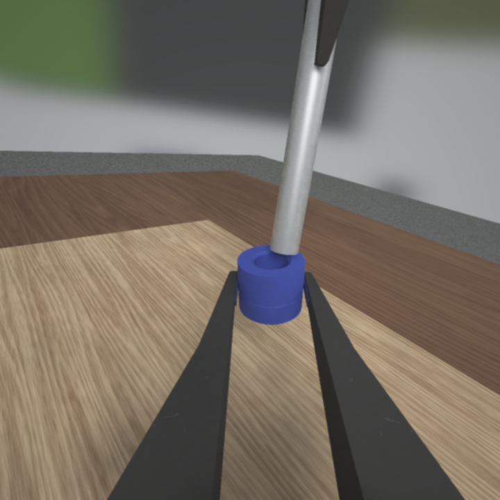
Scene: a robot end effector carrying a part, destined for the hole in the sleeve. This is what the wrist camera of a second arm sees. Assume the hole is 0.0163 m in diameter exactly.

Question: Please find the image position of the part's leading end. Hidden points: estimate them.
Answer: [283, 250]
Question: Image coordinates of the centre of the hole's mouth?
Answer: [270, 259]
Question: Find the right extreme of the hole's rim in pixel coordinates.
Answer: [288, 259]
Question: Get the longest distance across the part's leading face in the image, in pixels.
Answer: 28 px
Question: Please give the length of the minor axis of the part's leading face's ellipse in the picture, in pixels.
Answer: 7 px
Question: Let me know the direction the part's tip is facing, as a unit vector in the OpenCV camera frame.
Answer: [-0.13, 0.96, 0.26]
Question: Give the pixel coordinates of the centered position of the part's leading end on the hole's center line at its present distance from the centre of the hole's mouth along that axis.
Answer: [270, 256]
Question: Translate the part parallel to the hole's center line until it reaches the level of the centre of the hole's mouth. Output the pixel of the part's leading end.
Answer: [283, 253]
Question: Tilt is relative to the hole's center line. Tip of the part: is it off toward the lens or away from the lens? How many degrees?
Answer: Toward the lens, 12°
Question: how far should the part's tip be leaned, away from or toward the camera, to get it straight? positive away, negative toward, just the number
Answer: +12°
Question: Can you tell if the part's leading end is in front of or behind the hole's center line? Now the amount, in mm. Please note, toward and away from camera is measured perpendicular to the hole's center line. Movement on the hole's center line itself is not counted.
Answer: Behind, 6 mm
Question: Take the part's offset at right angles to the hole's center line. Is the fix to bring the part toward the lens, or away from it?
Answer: Toward the lens, 6 mm.
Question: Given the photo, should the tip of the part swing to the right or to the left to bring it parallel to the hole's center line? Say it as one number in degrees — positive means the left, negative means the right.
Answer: -7
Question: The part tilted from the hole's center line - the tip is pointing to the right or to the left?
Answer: Left
